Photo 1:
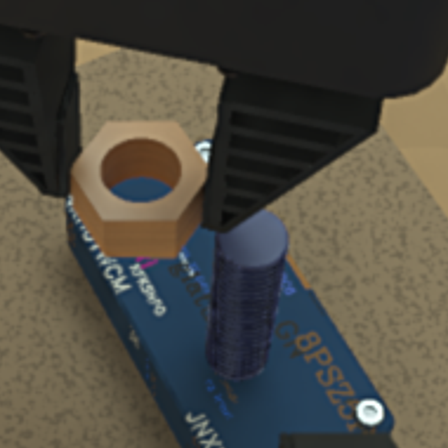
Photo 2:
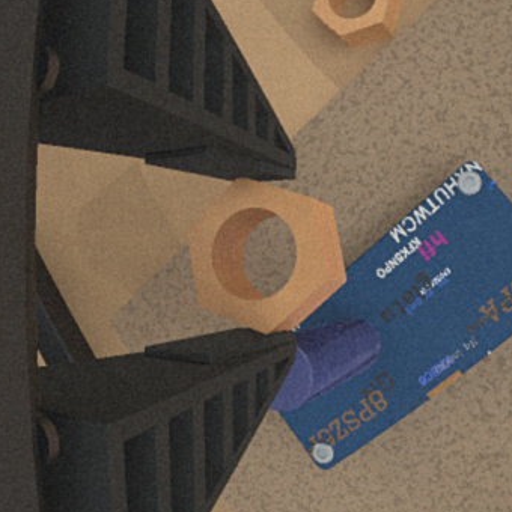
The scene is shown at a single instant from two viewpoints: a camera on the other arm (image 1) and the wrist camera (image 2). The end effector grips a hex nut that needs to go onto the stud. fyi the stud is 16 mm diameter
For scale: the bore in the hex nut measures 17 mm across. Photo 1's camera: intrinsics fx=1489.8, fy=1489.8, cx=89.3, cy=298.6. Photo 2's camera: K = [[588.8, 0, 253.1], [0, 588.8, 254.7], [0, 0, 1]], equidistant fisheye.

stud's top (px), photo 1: (252, 236)
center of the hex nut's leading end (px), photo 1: (141, 208)
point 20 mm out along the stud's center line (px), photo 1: (259, 184)
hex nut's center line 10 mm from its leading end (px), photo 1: (140, 180)
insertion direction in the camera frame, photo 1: [0.02, 0.48, 0.87]
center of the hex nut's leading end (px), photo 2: (280, 257)
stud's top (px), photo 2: (277, 375)
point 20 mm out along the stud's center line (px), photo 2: (230, 393)
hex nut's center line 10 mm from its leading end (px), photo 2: (260, 254)
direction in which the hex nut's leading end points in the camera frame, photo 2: [0.40, 0.05, 0.91]
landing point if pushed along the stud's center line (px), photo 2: (282, 257)
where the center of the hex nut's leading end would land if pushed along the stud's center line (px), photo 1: (141, 211)

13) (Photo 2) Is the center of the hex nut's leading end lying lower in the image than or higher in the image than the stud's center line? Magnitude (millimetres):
higher, 23.8 mm

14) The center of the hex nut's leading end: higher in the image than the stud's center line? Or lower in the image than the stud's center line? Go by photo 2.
higher

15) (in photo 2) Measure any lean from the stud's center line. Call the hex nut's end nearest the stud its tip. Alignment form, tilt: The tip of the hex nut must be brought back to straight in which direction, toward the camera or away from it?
The tip must be brought back 4° toward the camera.

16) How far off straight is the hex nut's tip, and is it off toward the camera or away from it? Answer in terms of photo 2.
4°, away from the camera

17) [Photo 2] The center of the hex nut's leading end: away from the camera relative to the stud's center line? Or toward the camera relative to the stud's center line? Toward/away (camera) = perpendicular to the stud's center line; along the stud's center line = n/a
toward

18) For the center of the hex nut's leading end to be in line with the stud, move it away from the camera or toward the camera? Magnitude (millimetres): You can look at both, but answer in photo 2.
away, 5.8 mm

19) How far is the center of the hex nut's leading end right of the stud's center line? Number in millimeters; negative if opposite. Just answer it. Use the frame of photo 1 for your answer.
-24.1
